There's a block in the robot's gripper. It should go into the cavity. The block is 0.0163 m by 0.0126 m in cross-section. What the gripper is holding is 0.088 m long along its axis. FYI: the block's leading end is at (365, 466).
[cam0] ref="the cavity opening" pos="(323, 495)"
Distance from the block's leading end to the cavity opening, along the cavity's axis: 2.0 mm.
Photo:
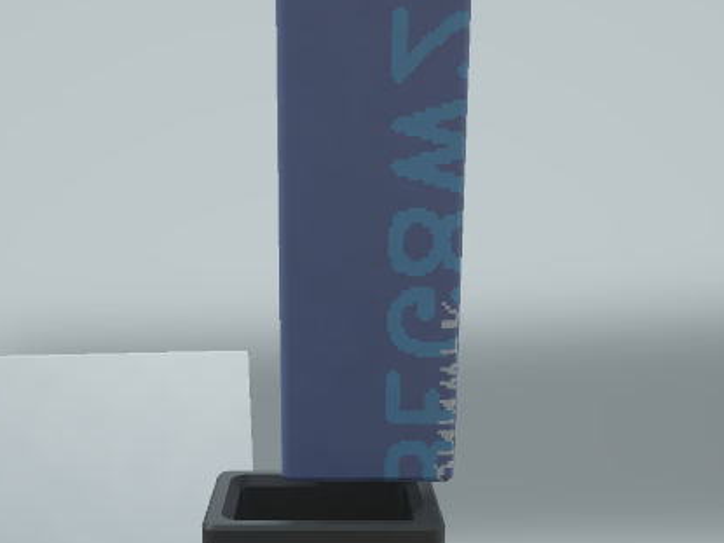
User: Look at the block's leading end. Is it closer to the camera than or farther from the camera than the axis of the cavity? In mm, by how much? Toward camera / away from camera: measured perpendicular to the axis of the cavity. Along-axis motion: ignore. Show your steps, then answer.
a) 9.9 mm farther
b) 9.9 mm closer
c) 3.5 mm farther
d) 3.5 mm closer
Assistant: Tip at (365, 466), cavity at (323, 495)
Gap along the axis ≈ 2.0 mm
Pushed straight in, it lands at (365, 485)
Its miss has a component of 10.3 px farther from the camera
Scale that way ≈ 2.97 px/mm
Offset = 10.3 / 2.97 = 3.5 mm
Answer: c
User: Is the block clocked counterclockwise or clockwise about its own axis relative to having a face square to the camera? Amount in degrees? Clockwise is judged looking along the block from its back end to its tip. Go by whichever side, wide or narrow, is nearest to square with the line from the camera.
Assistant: 2° counterclockwise
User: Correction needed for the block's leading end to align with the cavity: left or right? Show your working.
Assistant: Tip at (365, 466), cavity at (323, 495)
Gap along the axis ≈ 2.0 mm
Pushed straight in, it lands at (365, 485)
Its miss has a component of 41.8 px right
Scale that way ≈ 10.2 px/mm
Offset = 41.8 / 10.2 = 4.1 mm
Answer: left
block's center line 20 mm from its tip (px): (368, 259)
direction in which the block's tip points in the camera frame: [0.00, 0.95, 0.31]
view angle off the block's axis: 74°
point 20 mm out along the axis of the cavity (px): (323, 286)
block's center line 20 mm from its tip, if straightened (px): (368, 259)
